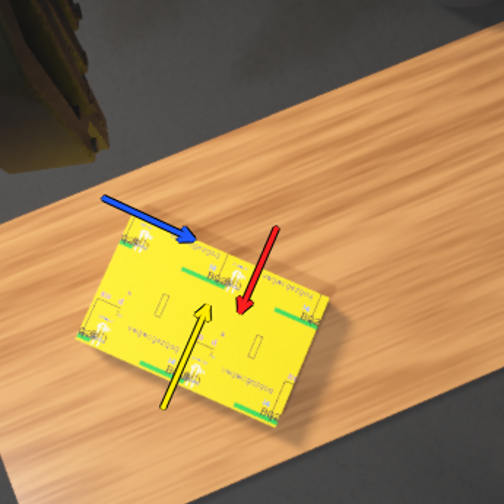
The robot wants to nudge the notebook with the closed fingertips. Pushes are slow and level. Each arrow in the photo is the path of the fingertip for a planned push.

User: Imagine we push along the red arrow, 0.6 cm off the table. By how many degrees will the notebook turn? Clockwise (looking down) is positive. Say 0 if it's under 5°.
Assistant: 15

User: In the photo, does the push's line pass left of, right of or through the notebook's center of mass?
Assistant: Right of it

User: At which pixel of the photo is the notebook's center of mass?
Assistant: [203, 318]

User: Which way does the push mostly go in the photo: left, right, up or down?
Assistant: down

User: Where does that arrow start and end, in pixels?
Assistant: From [276, 228] to [240, 311]
